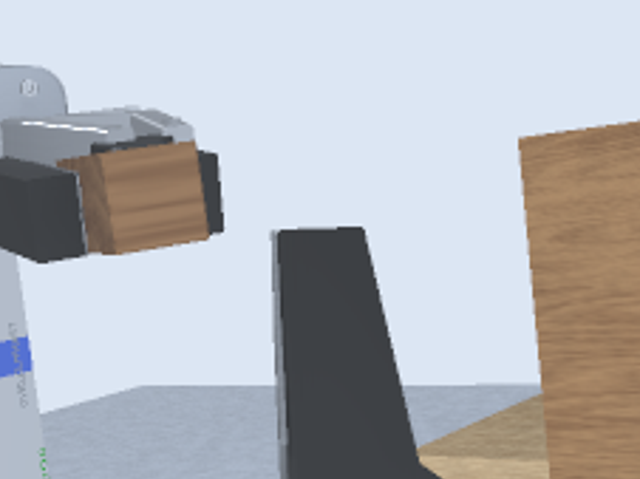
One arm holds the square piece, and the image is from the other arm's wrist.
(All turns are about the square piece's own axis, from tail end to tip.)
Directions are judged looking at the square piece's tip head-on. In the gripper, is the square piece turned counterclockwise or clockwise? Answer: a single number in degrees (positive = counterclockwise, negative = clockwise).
0
